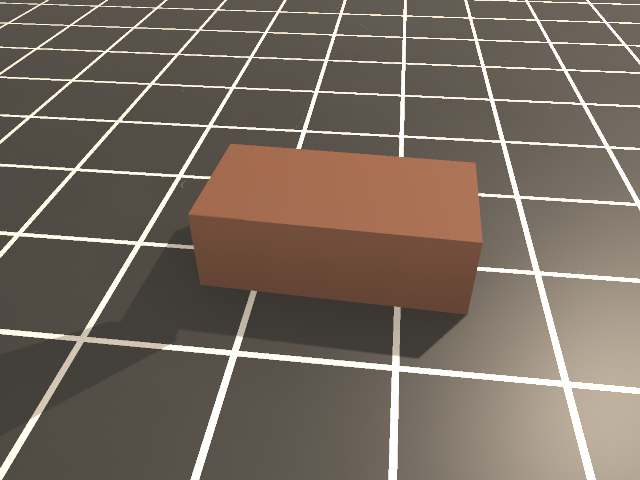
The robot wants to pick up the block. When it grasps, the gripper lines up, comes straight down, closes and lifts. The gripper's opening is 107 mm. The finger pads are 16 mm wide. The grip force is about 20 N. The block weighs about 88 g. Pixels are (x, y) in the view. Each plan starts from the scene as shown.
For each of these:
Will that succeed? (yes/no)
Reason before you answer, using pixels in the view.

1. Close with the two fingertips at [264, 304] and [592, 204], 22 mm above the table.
Way in: clear.
The fingers overlap it by 5 mm from their tips.
They meet a corner or a slope.
That's too steep for friction to hold.
Answer: no

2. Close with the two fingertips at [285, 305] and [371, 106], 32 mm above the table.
Way in: clear.
Between the pads: nothing. They close 5 mm short of it.
Answer: no

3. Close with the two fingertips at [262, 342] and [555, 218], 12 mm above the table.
Way in: clear.
The fingers overlap it by 15 mm from their tips.
They meet a corner or a slope.
That's too steep for friction to hold.
Answer: no

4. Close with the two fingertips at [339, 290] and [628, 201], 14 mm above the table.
Way in: clear.
The fingers overlap it by 13 mm from their tips.
They meet a corner or a slope.
That's too steep for friction to hold.
Answer: no

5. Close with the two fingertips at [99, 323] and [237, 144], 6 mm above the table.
Way in: clear.
Between the pads: nothing. They close 5 mm to the side of it.
Answer: no
